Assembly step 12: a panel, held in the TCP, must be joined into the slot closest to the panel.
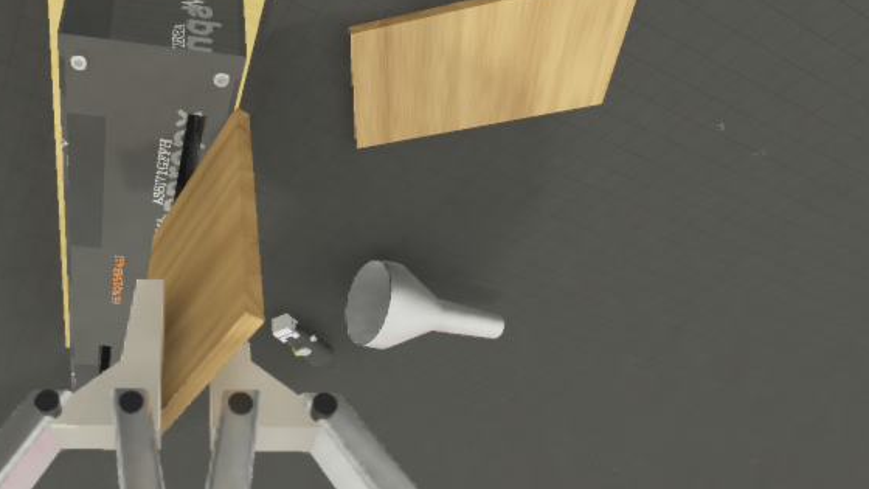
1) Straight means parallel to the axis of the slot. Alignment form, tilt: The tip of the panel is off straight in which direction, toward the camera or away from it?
The tip is off straight by 15° away from the camera.

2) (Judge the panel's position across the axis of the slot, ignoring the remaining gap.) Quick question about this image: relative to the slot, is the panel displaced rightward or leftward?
It's displaced rightward.

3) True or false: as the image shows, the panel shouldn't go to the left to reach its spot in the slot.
False

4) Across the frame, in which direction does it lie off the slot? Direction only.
right

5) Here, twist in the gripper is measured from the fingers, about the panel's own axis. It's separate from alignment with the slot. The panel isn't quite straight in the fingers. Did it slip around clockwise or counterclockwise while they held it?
It slipped around clockwise, 29 degrees.

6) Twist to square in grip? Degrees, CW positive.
-29°

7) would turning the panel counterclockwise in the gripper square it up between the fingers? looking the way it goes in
yes

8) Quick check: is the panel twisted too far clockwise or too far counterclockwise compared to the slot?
clockwise

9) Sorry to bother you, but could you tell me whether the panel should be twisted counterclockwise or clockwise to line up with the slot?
Counterclockwise

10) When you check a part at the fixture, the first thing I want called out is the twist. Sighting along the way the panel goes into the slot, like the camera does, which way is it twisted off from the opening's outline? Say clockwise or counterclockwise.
clockwise

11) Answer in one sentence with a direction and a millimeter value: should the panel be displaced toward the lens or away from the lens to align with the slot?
It should be displaced 12 mm away from the lens.

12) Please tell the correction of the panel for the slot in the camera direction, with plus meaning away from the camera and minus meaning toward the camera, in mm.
+12 mm

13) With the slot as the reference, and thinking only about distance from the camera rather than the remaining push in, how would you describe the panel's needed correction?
Further from the camera
